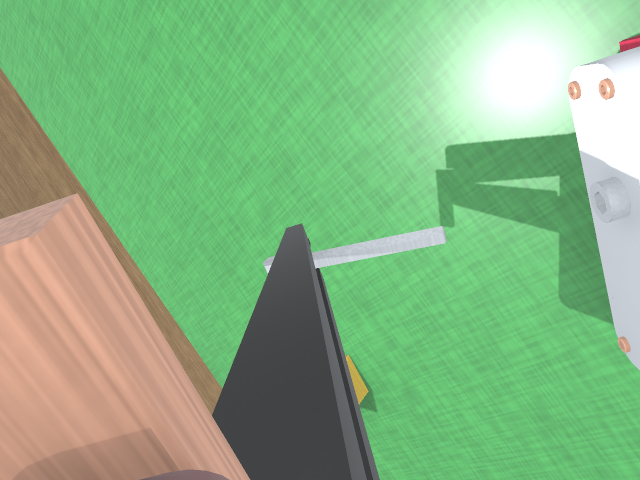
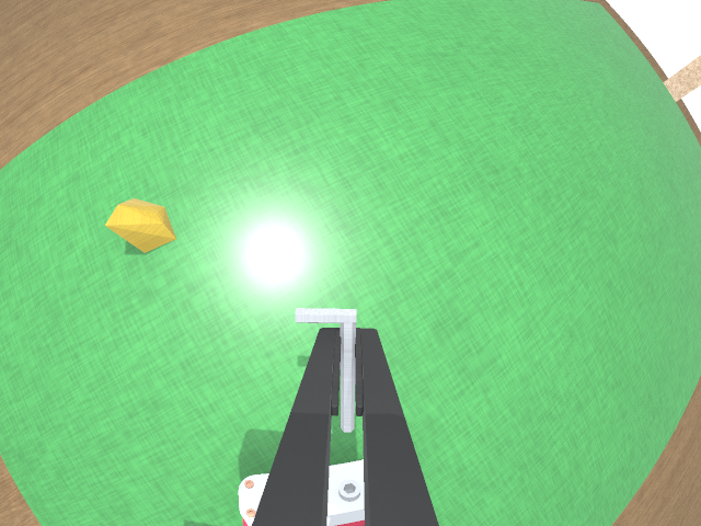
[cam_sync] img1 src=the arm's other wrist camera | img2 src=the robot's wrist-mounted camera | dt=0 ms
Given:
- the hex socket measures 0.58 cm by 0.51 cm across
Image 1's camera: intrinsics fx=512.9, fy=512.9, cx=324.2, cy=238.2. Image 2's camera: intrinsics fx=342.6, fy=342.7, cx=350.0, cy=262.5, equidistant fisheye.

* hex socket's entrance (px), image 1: (600, 202)
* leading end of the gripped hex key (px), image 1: (444, 234)
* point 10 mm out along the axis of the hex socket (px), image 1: (557, 215)
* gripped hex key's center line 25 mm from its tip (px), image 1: (353, 252)
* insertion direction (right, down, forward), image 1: [0.95, -0.29, -0.11]
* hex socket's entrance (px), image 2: (349, 488)
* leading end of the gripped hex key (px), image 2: (347, 429)
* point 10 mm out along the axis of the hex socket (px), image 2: (349, 478)
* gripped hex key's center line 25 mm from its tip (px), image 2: (347, 377)
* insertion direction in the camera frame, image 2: [-0.01, 0.90, 0.43]
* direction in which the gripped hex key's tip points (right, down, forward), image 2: [-0.01, 0.97, 0.25]
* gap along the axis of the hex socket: 36 mm
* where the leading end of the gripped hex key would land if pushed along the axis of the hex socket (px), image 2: (346, 472)
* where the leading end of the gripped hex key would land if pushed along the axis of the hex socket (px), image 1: (582, 193)
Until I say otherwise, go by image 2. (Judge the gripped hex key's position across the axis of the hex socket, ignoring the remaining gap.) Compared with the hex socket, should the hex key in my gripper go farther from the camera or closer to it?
It should go closer to the camera.
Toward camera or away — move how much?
9 mm toward the camera.
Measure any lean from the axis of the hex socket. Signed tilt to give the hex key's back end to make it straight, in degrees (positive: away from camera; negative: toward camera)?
-11°
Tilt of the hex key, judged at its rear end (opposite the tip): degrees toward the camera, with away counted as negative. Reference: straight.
-11°
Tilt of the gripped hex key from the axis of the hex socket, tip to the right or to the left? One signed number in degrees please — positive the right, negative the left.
0
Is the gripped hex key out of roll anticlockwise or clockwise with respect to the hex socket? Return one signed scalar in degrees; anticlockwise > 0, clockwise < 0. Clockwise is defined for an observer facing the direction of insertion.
-13
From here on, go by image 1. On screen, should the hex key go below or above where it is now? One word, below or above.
below
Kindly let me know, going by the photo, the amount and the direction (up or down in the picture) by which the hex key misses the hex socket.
Up, 3 mm
